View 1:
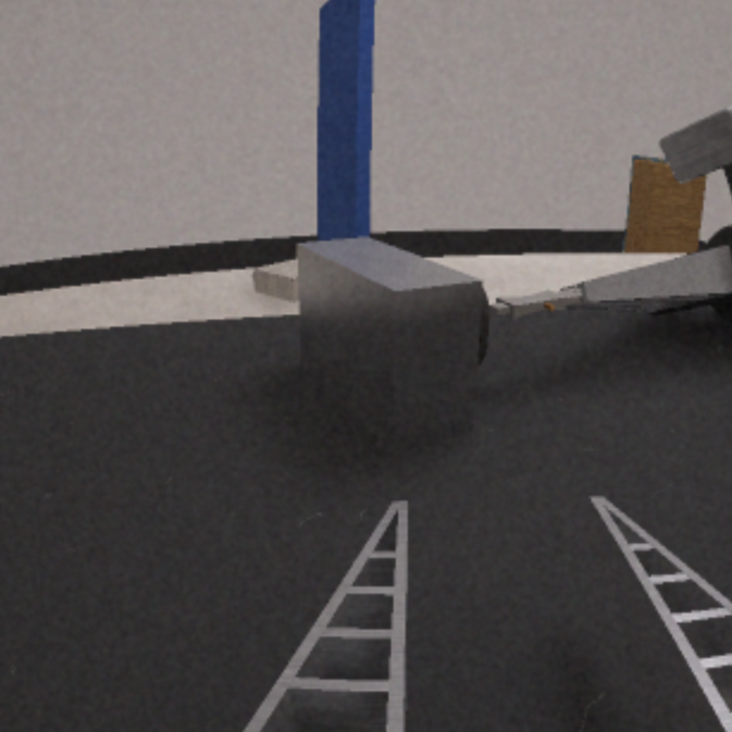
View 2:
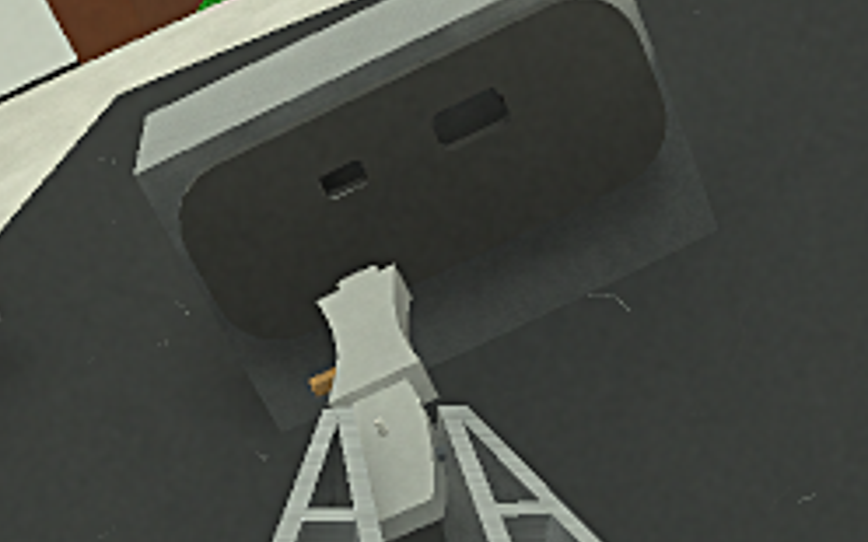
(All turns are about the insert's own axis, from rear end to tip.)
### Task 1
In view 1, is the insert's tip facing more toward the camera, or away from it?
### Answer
toward

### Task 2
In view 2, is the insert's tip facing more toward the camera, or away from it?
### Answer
away

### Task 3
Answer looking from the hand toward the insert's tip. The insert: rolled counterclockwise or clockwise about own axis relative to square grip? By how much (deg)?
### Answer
counterclockwise, 28.4°
